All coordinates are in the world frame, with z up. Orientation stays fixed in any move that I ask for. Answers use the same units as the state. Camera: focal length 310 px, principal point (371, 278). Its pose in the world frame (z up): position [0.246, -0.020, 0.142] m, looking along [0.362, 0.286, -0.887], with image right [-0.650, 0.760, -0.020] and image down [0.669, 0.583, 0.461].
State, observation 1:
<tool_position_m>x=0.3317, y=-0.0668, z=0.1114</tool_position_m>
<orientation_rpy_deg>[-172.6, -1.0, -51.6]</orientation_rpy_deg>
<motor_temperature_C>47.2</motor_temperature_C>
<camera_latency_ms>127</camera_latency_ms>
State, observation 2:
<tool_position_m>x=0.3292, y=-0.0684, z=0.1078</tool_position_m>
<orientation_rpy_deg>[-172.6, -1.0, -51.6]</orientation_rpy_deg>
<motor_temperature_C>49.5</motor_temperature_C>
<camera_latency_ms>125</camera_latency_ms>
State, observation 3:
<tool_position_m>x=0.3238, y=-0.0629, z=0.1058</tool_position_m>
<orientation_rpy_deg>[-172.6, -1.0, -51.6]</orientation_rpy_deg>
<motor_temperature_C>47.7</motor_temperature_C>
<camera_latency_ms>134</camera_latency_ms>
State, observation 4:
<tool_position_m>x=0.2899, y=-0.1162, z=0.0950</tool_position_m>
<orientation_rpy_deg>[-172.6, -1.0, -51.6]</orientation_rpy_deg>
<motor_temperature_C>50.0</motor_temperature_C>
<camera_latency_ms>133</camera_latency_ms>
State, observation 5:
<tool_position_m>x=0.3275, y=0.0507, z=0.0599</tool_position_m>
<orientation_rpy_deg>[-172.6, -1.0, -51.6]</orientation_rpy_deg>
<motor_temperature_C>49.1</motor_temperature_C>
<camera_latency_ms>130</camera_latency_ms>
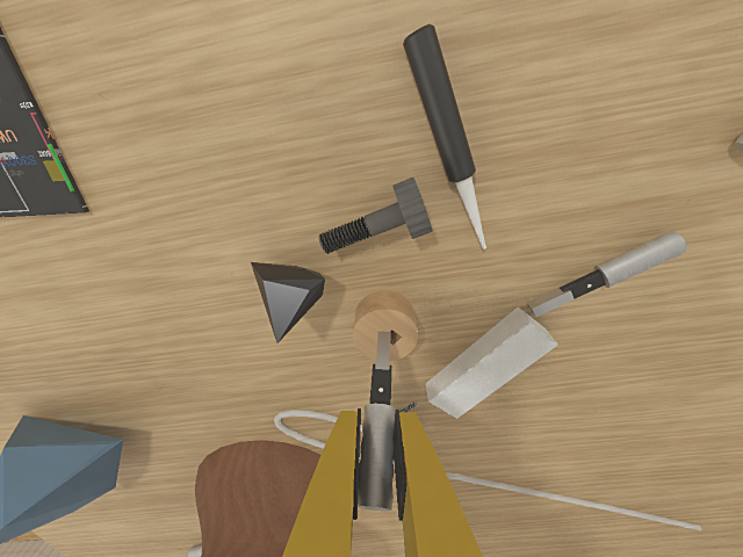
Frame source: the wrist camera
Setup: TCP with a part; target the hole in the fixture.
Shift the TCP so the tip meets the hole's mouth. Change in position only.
x=-0.0003, y=0.0054, z=-0.0021
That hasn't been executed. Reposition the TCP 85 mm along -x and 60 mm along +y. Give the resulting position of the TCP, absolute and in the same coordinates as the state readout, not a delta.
x=0.2425, y=0.1107, z=0.0599
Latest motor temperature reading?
49.1 C
